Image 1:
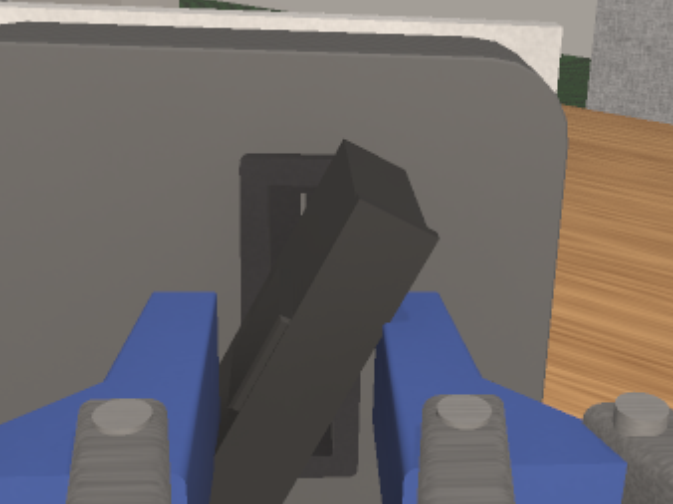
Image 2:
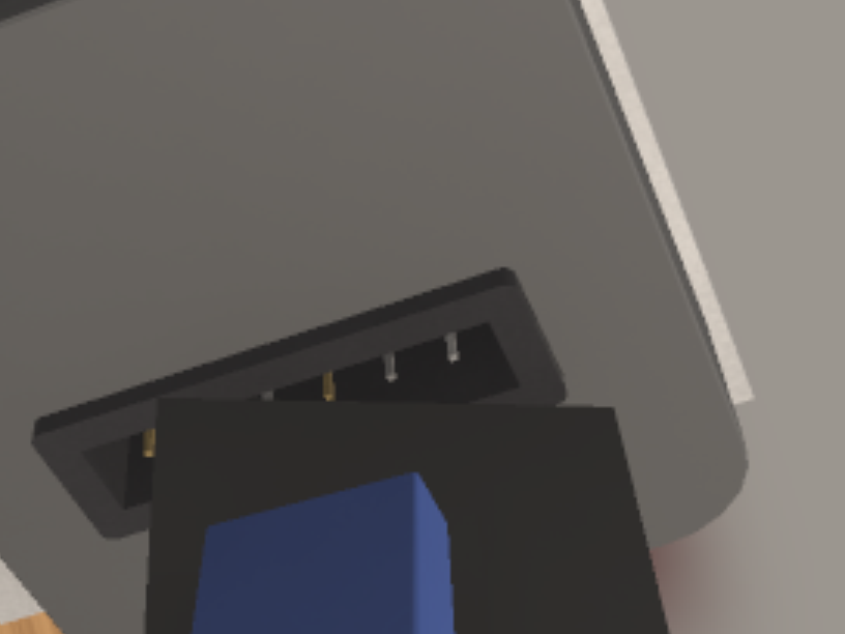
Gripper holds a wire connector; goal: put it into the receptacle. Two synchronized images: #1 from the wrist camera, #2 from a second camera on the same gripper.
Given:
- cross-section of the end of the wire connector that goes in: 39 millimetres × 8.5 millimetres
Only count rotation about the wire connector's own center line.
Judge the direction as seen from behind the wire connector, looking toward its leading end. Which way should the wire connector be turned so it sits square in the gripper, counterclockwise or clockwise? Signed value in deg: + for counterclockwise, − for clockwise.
26.8

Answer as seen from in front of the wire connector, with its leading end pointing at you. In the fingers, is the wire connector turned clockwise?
no

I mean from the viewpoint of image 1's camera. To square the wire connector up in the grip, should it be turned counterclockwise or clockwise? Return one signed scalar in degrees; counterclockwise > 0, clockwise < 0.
26.8

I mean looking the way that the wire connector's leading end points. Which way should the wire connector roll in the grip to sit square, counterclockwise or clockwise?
counterclockwise
